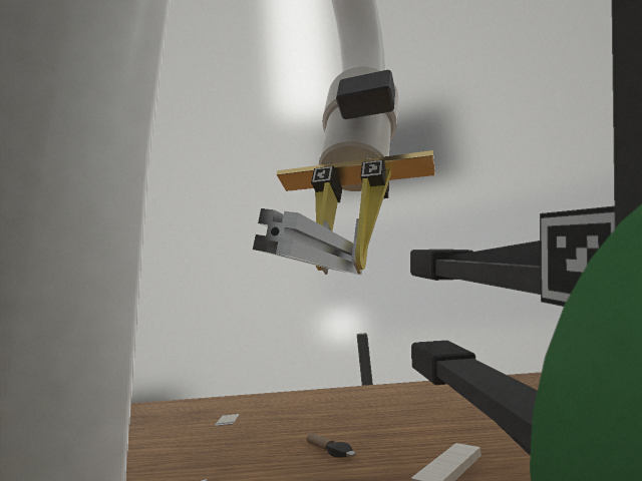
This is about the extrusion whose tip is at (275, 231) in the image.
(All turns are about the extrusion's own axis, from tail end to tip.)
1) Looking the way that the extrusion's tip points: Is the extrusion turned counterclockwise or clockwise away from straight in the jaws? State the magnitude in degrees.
Counterclockwise, 11°
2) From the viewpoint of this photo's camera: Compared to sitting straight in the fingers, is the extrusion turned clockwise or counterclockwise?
Clockwise
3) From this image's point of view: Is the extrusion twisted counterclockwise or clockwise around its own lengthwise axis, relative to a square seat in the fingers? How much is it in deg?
Clockwise, 11°
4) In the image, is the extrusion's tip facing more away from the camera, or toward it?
Toward
